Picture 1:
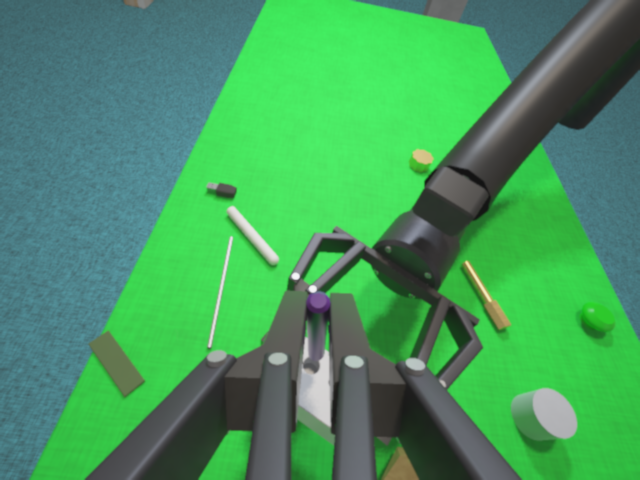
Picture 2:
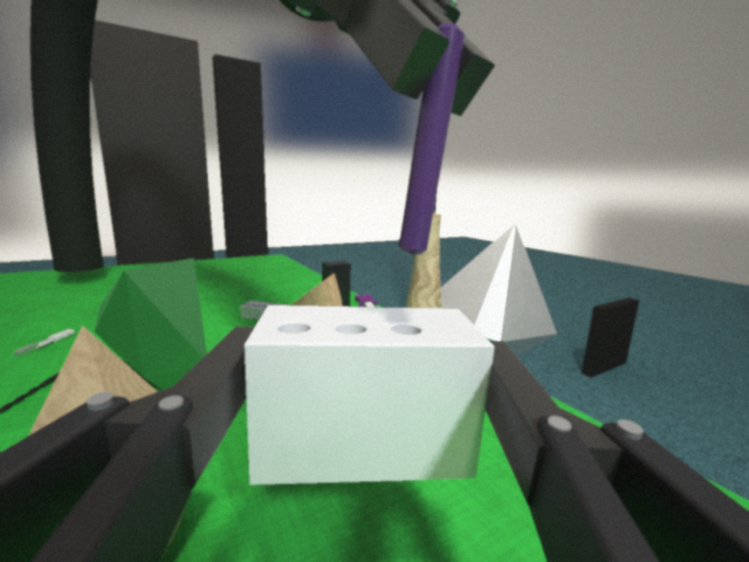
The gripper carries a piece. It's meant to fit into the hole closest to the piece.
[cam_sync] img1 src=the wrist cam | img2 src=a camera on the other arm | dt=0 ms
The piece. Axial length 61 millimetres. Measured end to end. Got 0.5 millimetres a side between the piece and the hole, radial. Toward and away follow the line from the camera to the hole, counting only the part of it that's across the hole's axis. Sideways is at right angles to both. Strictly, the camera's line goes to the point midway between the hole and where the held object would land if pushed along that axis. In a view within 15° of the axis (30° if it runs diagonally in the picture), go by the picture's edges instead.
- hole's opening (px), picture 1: (311, 365)
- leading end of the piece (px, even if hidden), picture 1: (316, 353)
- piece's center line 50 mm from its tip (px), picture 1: (317, 312)
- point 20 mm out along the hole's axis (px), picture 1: (315, 355)
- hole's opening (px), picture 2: (405, 328)
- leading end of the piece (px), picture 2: (411, 252)
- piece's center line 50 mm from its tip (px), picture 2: (441, 72)
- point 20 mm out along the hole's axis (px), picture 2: (410, 266)
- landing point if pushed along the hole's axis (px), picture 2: (406, 328)
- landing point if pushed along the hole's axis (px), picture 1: (311, 365)

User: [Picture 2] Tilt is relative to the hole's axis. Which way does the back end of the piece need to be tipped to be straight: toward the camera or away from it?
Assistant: The back end needs to be tipped toward the camera.
